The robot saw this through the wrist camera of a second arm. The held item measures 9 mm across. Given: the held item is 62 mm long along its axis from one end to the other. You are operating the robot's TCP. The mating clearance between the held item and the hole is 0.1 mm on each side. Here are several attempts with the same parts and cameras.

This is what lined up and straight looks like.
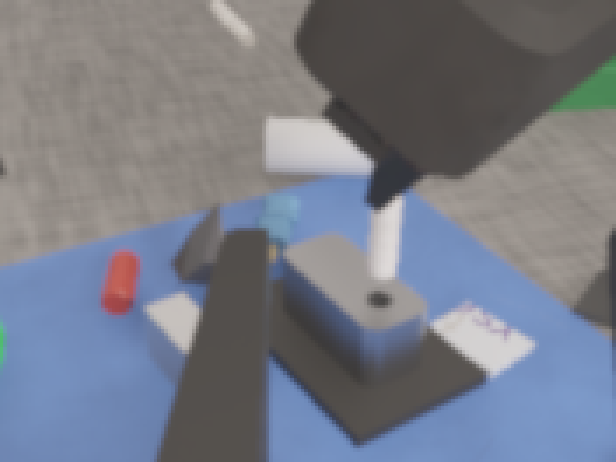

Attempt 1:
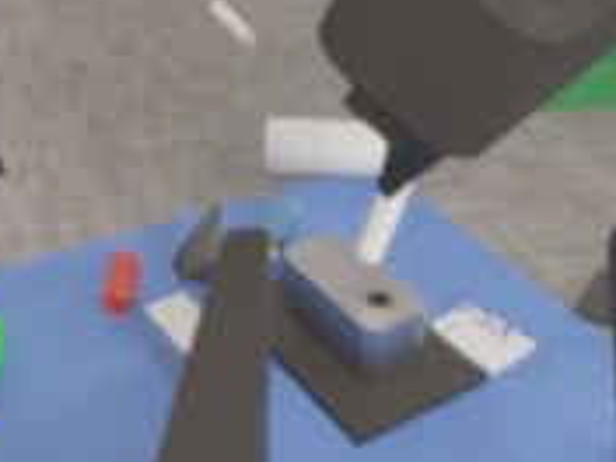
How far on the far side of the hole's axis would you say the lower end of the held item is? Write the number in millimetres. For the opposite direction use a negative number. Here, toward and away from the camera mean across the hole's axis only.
13.0
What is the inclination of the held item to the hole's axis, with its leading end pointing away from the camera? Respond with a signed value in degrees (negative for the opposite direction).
-4
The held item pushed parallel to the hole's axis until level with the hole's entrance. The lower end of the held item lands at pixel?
(366, 275)

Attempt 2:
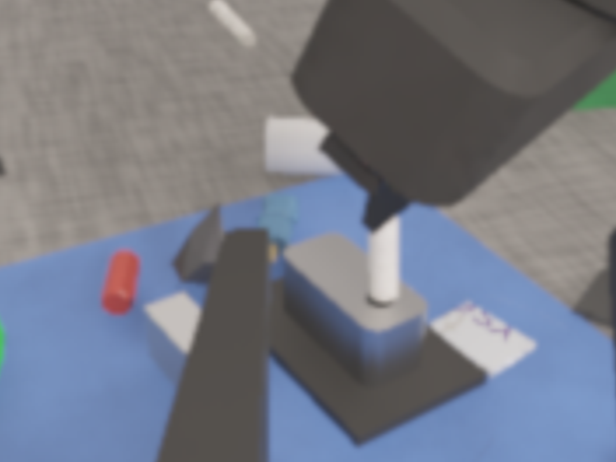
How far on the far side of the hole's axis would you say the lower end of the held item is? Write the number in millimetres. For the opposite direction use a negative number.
1.9
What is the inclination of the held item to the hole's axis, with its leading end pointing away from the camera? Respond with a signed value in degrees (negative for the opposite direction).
-7
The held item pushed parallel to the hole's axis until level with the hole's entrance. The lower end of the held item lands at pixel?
(383, 296)

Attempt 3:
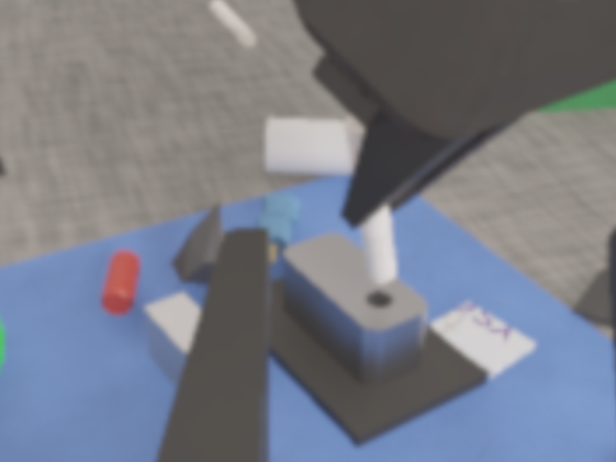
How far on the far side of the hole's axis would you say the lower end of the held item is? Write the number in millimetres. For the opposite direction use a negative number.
-1.7
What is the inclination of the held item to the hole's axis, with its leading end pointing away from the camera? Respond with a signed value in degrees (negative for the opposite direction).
15
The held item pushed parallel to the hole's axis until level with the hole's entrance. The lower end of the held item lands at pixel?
(379, 302)

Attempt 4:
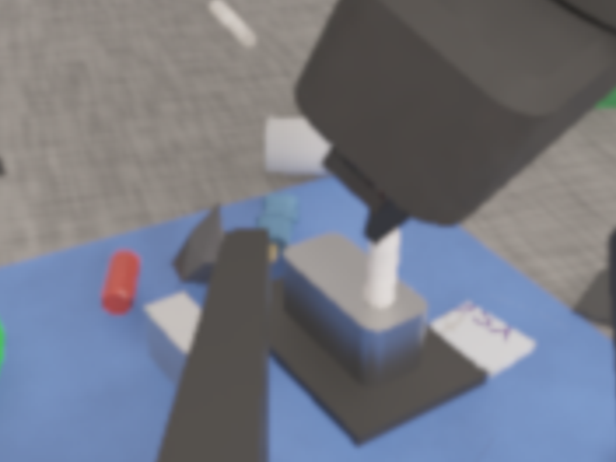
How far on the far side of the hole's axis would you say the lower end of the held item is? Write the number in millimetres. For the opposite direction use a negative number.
0.0
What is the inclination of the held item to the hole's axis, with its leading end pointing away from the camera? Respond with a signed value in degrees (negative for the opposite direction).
0
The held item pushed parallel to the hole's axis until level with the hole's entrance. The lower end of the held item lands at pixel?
(379, 299)

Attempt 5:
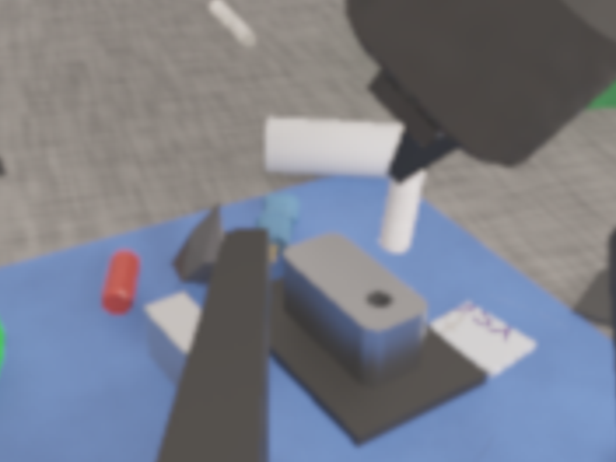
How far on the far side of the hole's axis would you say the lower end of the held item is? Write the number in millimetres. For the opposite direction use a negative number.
-3.4
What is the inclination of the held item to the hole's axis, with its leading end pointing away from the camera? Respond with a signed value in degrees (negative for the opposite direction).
3
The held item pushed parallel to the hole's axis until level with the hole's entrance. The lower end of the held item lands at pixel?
(388, 306)
